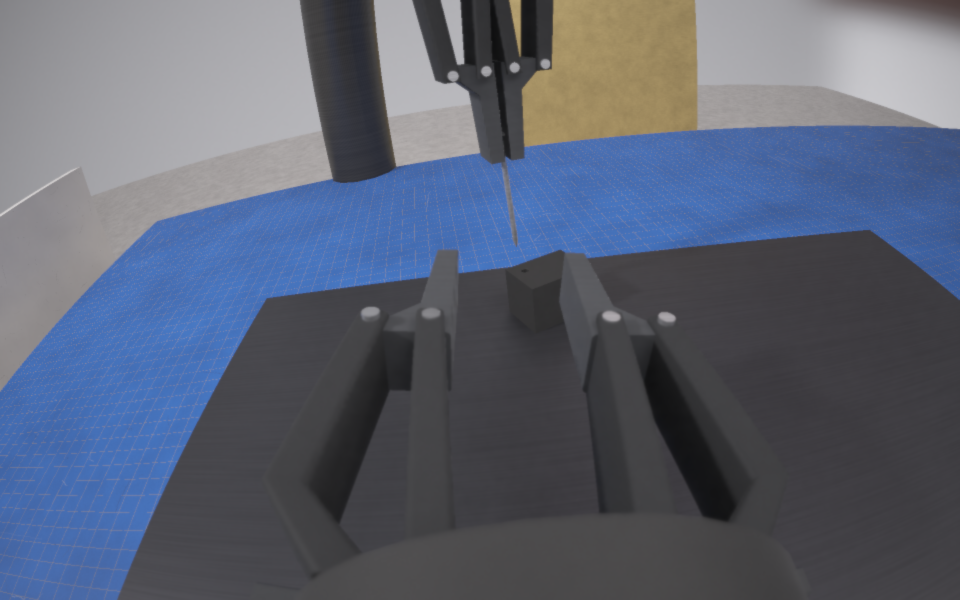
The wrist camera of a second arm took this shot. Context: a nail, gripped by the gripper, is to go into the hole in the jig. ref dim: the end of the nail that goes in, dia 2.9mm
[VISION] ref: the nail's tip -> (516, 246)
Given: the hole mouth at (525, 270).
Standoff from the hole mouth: 9 mm

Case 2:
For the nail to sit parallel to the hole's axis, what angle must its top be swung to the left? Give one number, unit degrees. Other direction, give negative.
-2

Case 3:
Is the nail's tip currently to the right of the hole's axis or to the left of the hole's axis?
Left
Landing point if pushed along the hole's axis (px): (517, 260)
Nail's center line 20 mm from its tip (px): (511, 213)

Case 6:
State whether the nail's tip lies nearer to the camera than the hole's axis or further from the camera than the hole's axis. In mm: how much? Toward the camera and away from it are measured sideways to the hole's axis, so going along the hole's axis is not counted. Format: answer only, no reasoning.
Further, 11 mm

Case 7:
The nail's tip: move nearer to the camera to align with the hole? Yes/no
Yes
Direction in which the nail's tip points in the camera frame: [0.16, 0.81, 0.56]

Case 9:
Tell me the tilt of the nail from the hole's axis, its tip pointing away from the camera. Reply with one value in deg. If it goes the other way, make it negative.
3

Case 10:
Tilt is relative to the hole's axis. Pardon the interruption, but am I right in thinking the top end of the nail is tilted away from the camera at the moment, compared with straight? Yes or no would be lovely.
No
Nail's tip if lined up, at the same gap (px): (523, 255)
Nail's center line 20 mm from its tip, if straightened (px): (513, 212)
